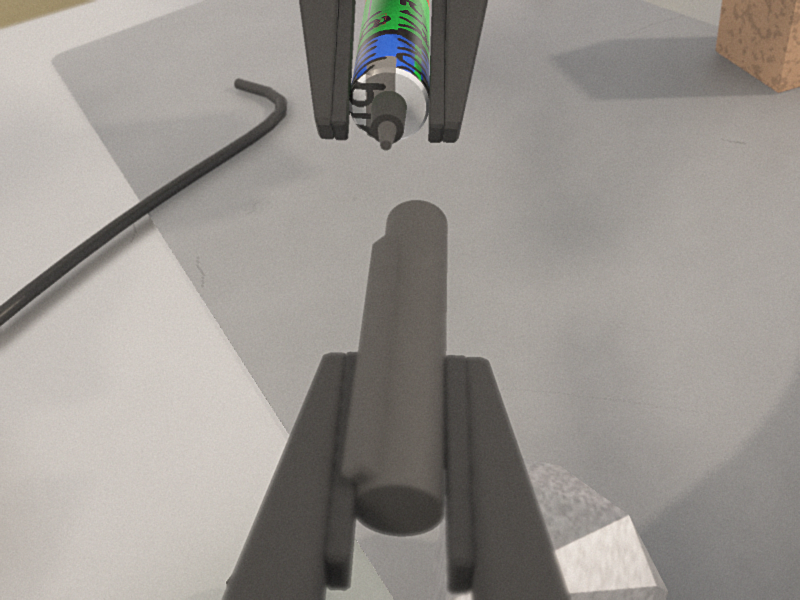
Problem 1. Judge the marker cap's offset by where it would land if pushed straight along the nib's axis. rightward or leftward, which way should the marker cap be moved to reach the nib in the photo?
leftward
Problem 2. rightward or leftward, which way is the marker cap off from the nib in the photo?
rightward
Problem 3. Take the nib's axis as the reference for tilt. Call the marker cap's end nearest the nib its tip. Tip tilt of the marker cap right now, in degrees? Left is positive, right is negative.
-2°
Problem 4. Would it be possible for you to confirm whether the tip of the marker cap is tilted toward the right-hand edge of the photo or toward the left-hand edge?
It is tilted toward the right-hand edge.
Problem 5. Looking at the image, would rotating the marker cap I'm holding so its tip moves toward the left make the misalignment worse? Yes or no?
No
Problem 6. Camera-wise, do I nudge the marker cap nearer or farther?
nearer
